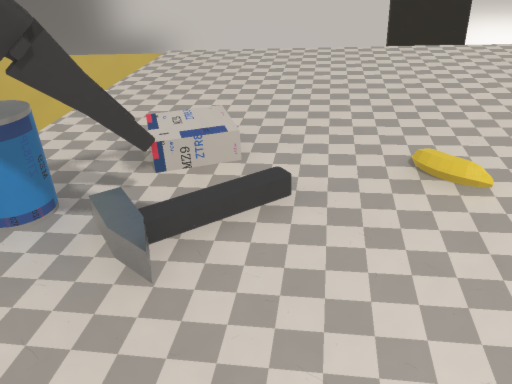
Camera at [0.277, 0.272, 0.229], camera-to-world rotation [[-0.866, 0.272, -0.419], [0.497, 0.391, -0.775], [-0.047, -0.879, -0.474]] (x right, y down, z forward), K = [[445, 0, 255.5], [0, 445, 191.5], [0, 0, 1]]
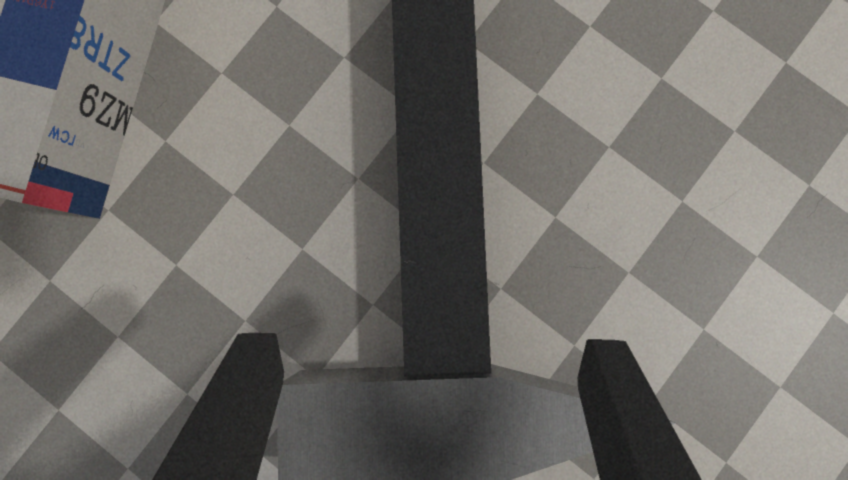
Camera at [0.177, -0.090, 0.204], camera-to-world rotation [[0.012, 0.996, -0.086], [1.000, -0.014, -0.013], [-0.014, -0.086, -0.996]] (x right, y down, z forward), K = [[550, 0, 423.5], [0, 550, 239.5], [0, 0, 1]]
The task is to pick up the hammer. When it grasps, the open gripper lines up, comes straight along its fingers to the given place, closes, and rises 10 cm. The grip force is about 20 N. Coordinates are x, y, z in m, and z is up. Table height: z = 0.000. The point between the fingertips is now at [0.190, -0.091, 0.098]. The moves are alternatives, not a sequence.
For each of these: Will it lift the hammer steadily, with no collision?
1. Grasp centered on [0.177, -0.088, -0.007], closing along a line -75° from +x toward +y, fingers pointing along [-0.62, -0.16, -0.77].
No.
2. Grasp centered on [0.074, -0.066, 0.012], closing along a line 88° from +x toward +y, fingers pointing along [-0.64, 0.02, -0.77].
No.
